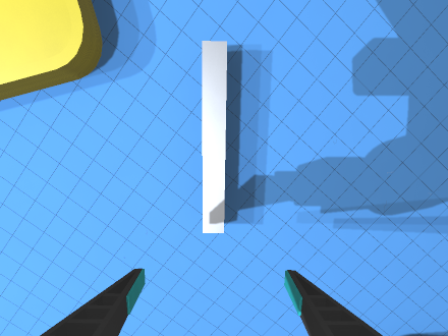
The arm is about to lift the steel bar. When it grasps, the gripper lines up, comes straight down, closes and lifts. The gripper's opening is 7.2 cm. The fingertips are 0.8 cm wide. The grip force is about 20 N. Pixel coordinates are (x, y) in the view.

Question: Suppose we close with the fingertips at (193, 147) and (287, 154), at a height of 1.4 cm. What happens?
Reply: It's held firmly, and lifts cleanly.
